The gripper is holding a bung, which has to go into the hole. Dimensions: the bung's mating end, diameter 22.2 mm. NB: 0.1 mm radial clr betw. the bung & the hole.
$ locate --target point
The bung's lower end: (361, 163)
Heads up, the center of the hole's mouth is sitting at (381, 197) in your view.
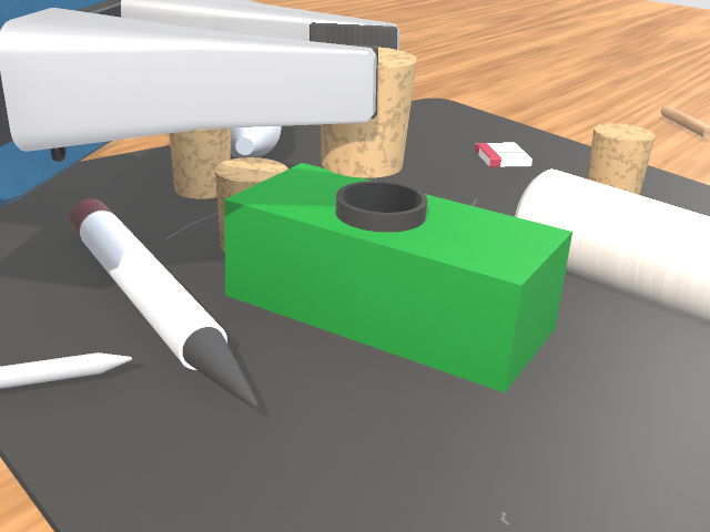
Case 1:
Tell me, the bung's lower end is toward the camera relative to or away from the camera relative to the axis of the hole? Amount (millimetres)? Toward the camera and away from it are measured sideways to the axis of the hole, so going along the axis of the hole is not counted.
Toward, 14.8 mm
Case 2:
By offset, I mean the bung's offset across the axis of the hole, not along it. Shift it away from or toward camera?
Away
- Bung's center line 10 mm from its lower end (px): (364, 125)
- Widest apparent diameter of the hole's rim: 80 px
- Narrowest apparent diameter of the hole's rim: 29 px
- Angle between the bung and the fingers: 93°
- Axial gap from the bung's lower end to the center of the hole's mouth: 14.5 mm
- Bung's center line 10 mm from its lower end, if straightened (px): (364, 125)
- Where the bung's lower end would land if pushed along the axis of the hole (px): (358, 216)
